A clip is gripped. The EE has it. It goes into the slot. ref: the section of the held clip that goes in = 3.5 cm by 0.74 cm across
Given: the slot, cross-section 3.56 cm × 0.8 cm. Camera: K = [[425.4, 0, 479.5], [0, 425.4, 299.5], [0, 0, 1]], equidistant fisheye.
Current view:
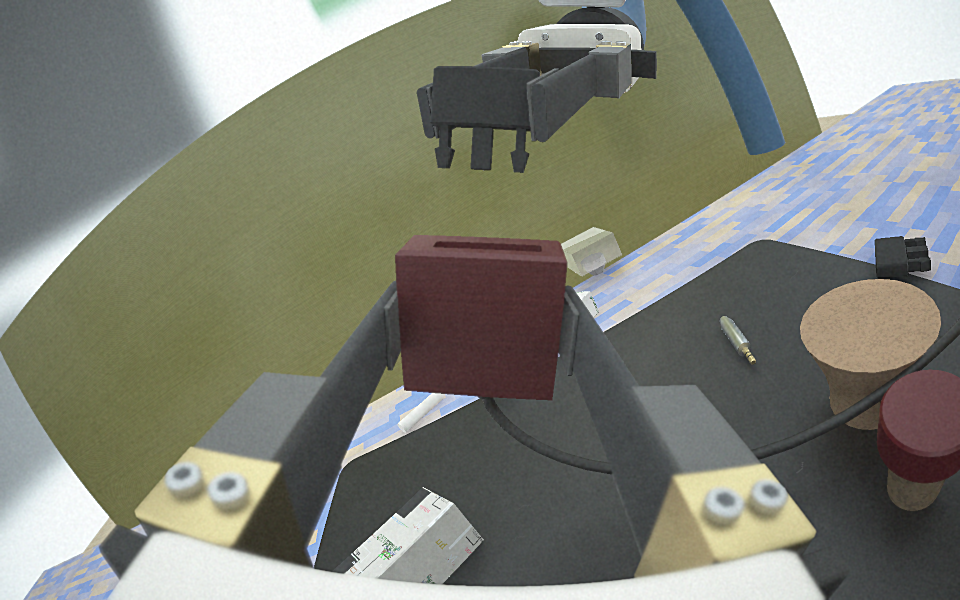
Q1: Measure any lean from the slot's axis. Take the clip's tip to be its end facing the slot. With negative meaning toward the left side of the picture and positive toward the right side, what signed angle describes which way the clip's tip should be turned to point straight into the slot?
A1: +2°
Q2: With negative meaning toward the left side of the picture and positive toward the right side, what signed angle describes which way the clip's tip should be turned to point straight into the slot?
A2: +2°
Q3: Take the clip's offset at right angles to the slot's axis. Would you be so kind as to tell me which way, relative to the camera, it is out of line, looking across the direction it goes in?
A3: Away from the camera
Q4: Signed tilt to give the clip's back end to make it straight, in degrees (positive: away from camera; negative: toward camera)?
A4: -6°
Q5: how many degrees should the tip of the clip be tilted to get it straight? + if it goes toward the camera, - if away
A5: -6°
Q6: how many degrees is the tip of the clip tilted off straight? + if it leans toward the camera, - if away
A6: +6°
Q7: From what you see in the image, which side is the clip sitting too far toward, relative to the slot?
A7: The left
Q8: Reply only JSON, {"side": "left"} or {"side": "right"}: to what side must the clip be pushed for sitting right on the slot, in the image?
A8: {"side": "right"}
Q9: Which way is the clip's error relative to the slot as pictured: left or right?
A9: Left
